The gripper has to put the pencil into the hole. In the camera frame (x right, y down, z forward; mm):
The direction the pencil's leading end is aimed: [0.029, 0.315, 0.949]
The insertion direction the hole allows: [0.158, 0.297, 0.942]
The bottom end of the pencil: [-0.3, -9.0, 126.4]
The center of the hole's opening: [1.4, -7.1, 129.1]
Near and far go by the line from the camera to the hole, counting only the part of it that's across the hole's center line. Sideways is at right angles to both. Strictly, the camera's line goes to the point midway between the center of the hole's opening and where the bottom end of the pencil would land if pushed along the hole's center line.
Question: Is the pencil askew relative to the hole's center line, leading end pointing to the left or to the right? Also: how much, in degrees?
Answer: 7° left
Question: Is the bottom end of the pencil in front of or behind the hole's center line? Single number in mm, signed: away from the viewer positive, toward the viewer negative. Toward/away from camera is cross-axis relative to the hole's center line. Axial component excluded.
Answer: 1
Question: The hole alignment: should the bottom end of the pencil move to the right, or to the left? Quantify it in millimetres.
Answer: 1 mm right
